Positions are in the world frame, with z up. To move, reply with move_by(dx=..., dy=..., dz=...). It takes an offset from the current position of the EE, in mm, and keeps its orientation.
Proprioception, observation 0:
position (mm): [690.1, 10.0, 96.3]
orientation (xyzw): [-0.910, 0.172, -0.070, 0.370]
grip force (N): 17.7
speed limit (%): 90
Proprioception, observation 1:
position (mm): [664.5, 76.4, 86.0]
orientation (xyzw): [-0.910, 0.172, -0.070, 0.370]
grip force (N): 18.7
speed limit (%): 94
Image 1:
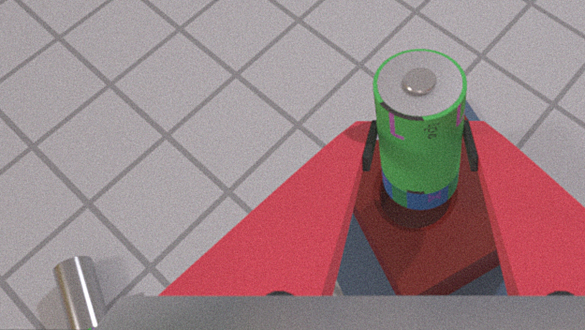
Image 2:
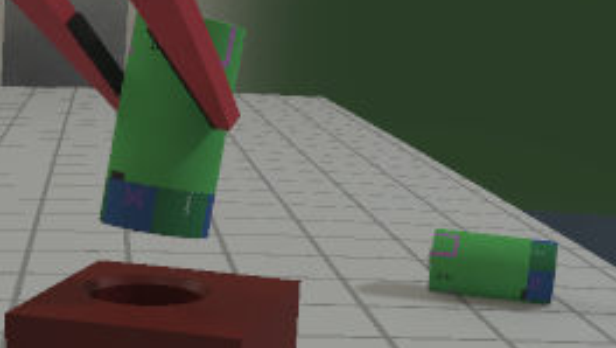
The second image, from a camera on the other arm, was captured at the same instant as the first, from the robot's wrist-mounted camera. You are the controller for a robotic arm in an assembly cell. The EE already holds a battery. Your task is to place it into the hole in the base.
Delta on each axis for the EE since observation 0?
[-25.6, 66.4, -10.3]
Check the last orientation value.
[-0.910, 0.172, -0.070, 0.370]
